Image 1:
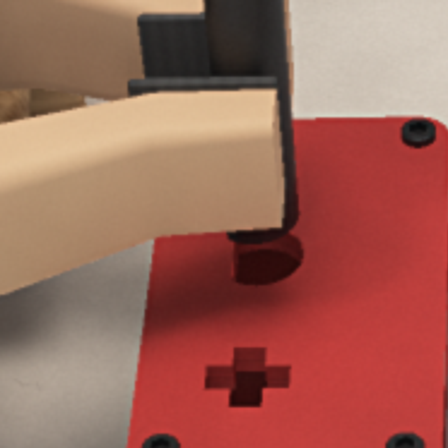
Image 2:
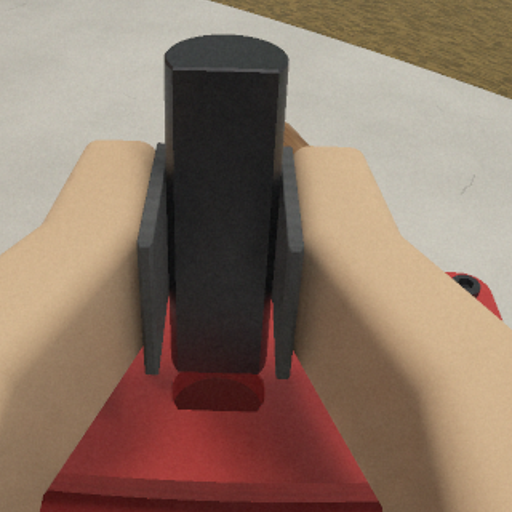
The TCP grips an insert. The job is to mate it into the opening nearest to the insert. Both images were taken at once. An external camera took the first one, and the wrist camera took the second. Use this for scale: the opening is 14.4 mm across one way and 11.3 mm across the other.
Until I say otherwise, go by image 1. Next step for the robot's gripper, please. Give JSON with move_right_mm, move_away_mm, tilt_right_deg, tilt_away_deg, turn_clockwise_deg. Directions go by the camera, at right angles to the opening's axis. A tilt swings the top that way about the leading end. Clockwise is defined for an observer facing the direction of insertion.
{"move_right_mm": 0.1, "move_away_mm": 0.0, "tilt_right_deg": 0, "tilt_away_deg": 0, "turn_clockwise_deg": 0}

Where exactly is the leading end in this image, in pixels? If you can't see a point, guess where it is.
(255, 216)

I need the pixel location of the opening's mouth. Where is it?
(259, 255)

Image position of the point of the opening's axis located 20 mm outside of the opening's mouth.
(250, 155)

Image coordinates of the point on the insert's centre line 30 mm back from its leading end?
(241, 58)

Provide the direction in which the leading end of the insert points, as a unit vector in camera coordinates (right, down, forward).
[0.07, 0.59, 0.81]

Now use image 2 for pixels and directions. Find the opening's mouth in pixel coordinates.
(218, 389)

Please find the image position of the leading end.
(218, 354)

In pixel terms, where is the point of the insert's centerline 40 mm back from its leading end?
(225, 108)

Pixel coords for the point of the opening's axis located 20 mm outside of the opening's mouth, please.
(220, 292)

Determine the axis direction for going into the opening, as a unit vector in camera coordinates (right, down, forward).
[-0.02, 0.85, 0.52]

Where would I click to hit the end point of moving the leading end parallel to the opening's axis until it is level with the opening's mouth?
(218, 390)

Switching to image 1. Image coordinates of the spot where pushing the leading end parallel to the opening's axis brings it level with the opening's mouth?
(258, 255)
